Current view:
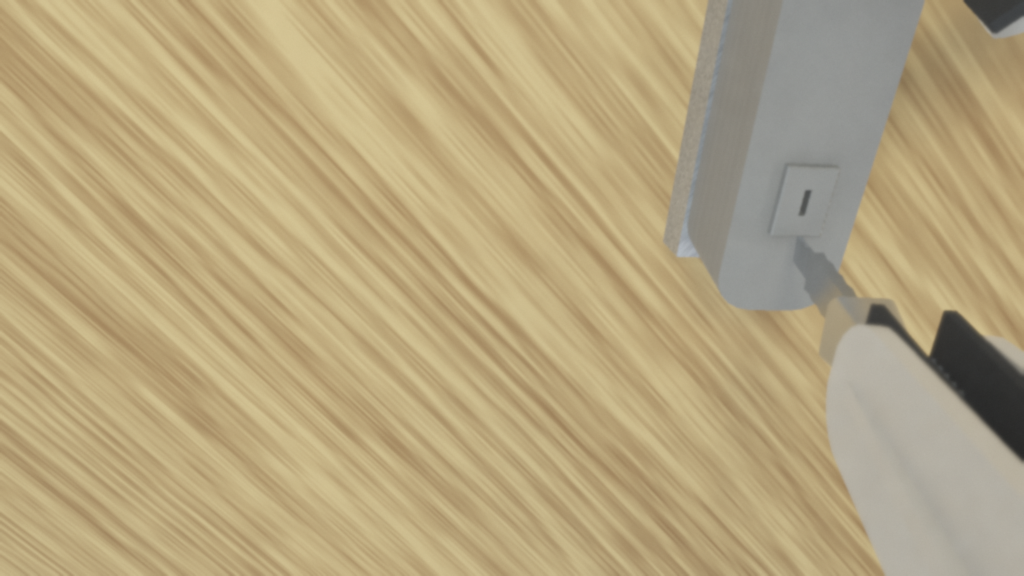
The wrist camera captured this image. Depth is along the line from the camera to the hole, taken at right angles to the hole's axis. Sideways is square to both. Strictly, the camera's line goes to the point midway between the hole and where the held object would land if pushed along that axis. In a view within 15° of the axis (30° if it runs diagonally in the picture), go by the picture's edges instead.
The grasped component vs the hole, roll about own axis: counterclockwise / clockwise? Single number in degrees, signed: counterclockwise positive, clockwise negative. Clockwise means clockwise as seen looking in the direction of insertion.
3
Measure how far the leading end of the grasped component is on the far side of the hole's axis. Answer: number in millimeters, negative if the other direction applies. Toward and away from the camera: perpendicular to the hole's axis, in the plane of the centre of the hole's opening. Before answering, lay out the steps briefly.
Tip at (797, 248), hole at (805, 203)
Gap along the axis ≈ 2.5 mm
Pushed straight in, it lands at (793, 243)
Its miss has a component of 25.0 px to the far side
Scale that way ≈ 3.55 px/mm
Offset = 25.0 / 3.55 = 7.0 mm
Answer: 7.0
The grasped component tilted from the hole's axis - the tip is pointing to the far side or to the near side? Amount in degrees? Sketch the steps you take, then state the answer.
If it were straight, the grasped component would be seen about 37° from end-on
It's seen about 27° from end-on
Its rear end leans 37 - 27 = 10° to the near side, so its tip points to the far side
Answer: far side, 10°
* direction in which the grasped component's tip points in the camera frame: [0.05, -0.41, 0.91]
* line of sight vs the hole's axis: 35°
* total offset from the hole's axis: 10.5 mm
